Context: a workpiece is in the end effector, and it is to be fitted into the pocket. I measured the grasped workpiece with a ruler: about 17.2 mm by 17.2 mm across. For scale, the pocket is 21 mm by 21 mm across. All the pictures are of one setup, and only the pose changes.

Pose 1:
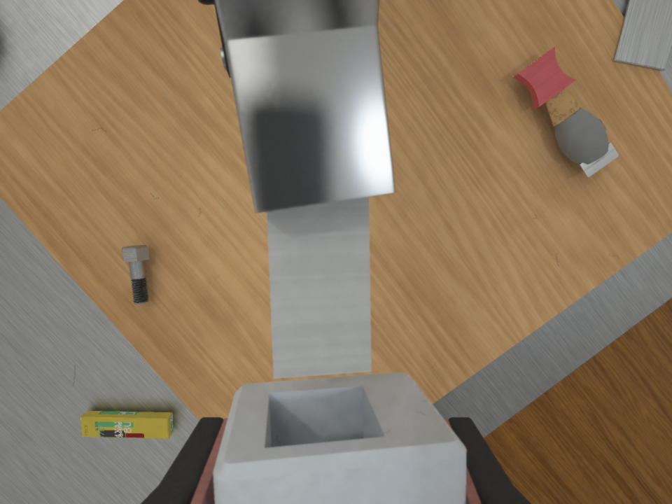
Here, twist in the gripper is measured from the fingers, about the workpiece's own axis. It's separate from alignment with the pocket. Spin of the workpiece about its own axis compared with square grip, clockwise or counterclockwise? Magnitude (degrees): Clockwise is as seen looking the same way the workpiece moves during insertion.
0°
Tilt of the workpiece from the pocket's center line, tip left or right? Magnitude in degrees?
0°
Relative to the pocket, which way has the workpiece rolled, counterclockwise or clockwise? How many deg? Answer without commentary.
0°
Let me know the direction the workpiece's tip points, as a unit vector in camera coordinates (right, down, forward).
[0.02, 0.99, 0.10]

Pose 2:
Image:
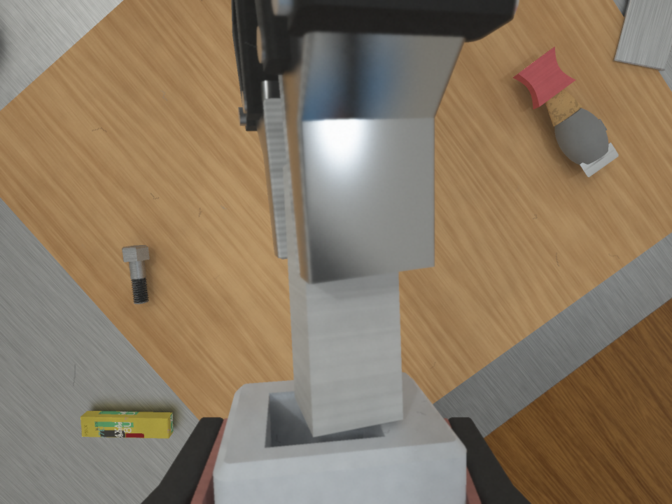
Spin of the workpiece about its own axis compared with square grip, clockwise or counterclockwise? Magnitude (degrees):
0°
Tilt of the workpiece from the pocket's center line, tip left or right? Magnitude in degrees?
right, 1°
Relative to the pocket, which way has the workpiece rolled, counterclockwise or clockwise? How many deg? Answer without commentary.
counterclockwise, 9°
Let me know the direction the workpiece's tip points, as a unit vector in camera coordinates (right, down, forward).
[0.04, 1.00, 0.07]

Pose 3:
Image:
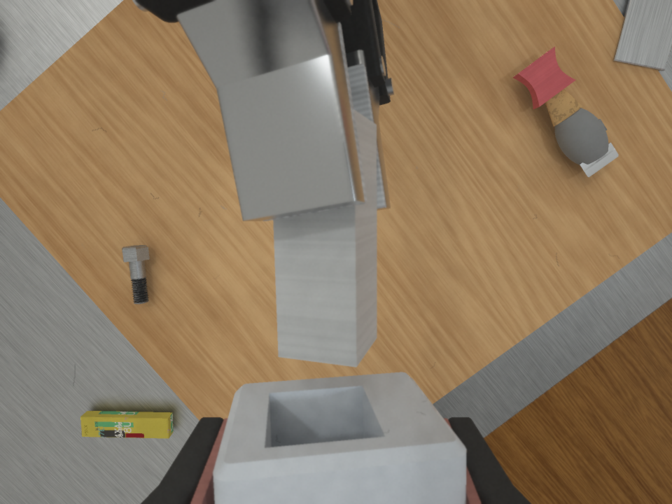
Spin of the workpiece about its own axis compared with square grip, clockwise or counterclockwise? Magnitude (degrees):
clockwise, 3°
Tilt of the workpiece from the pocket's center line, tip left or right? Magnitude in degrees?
0°
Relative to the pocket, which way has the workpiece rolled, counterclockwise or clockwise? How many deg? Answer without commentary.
clockwise, 27°
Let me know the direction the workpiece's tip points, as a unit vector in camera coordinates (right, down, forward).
[0.02, 0.99, 0.14]

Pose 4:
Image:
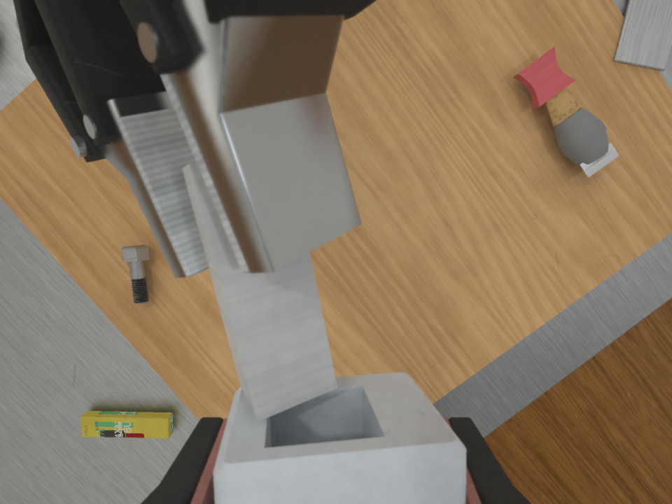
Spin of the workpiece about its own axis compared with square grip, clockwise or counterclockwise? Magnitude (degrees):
clockwise, 20°
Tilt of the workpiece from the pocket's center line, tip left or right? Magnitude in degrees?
right, 10°
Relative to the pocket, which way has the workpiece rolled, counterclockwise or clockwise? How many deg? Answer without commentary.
counterclockwise, 17°
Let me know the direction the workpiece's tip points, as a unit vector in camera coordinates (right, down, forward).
[0.18, 0.96, 0.23]

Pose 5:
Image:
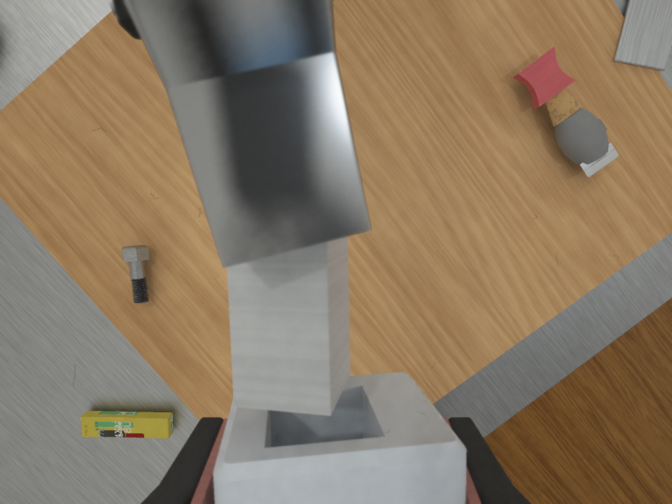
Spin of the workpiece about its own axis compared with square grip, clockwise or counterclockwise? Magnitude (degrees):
clockwise, 20°
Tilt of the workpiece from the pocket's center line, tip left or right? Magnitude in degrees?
0°
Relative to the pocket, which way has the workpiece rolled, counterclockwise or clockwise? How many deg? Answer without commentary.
clockwise, 20°
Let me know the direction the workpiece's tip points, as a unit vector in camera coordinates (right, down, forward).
[0.02, 0.99, 0.10]

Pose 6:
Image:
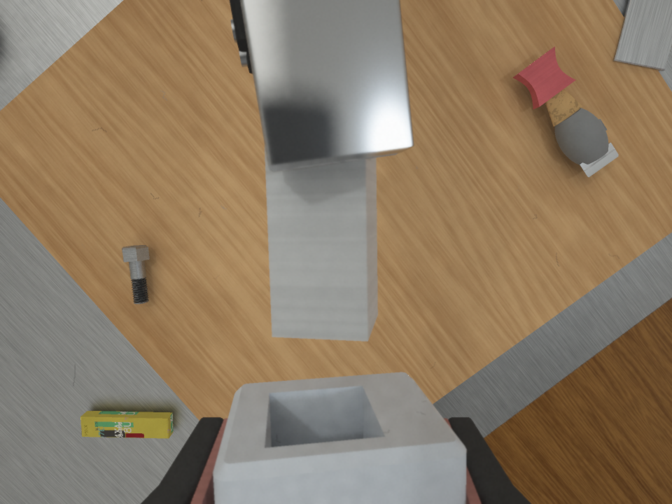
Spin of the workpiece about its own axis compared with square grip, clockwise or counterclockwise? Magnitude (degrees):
clockwise, 19°
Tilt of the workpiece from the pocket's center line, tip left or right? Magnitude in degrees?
0°
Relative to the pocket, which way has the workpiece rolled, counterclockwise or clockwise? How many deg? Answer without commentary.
clockwise, 19°
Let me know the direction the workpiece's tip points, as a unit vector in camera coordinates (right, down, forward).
[0.02, 0.99, 0.11]
